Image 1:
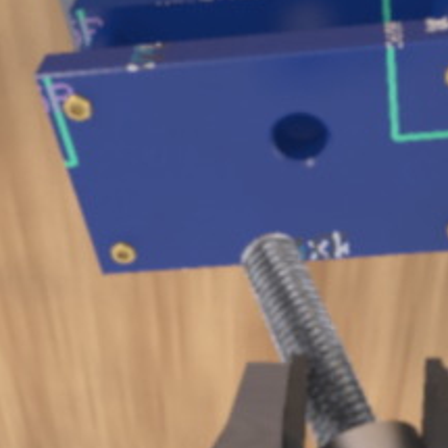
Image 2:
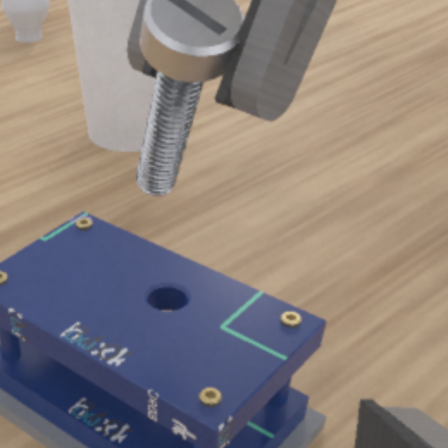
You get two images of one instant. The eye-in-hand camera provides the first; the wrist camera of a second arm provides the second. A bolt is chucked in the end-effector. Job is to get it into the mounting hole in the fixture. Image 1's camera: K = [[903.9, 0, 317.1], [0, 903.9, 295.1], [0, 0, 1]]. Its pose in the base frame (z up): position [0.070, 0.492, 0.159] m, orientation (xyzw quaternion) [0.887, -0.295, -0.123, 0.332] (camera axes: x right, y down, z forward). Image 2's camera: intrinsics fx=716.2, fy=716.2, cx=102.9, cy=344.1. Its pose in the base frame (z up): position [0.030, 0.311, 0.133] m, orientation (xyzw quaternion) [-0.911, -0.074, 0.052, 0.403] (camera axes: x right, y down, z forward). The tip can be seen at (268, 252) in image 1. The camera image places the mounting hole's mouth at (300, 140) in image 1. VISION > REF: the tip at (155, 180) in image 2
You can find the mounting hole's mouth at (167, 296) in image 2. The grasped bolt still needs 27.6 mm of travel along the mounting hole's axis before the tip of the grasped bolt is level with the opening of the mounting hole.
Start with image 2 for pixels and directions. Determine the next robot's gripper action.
Tilt the bolt's back end 8.4° to the left and 22.5° further from the camera, pivoting on its tip. Shift the bolt 3.1 mm to the right and 1.7 mm nearer to the camera. Then slide it straight in.
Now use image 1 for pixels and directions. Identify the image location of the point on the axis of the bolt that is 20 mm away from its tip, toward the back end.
(318, 367)
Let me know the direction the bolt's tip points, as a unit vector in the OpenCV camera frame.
[-0.35, -0.74, 0.57]
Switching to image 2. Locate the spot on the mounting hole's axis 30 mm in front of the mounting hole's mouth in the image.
(171, 173)
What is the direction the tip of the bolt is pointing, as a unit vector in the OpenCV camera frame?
[-0.09, 0.42, 0.90]
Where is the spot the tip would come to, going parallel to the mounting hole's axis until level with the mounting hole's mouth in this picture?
(153, 291)
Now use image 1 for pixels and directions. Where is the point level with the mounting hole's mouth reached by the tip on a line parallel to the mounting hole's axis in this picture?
(278, 144)
